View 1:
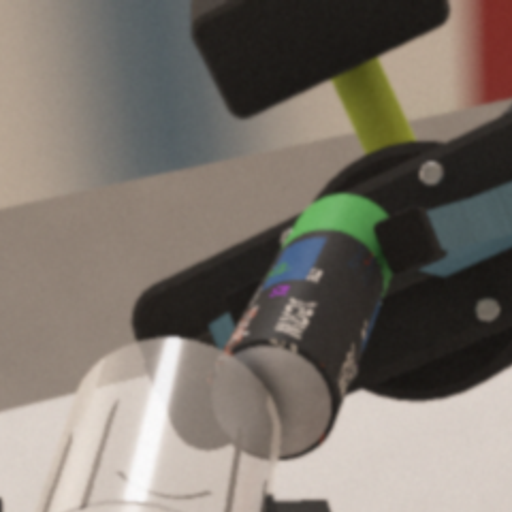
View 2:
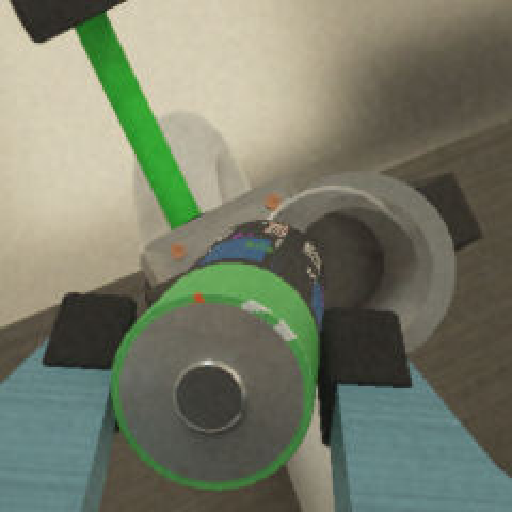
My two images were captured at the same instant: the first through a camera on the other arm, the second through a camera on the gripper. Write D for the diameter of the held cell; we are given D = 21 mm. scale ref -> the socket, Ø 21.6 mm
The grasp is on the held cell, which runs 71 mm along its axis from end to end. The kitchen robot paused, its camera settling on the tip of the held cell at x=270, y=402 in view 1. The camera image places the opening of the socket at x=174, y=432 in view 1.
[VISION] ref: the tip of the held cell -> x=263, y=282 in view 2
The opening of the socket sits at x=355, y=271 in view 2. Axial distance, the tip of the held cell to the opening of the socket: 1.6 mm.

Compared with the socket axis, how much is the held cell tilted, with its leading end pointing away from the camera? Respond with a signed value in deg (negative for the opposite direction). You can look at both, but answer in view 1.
-2.5
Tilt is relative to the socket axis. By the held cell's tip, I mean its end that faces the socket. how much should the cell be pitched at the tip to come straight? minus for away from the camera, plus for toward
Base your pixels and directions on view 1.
-2.5°
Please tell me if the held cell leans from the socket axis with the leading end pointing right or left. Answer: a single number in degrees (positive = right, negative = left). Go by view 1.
-8.7
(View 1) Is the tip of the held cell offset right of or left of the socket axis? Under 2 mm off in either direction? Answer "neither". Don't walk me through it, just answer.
right
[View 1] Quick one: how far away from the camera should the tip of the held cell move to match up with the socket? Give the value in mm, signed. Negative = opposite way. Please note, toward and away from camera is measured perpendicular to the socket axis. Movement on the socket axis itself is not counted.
7.4
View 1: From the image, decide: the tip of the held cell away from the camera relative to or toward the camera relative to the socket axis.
toward
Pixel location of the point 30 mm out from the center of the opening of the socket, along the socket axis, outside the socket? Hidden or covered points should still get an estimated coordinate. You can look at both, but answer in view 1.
x=196, y=341
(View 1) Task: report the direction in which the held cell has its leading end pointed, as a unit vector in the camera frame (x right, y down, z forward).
[-0.28, 0.50, -0.82]
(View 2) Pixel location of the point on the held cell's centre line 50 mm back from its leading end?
x=231, y=349
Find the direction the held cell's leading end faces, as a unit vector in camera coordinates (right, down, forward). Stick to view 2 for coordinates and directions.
[0.16, -0.22, 0.96]
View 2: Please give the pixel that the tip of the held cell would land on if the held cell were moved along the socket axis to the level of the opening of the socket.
x=263, y=281
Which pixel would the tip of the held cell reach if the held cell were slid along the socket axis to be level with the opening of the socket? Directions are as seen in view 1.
x=269, y=408
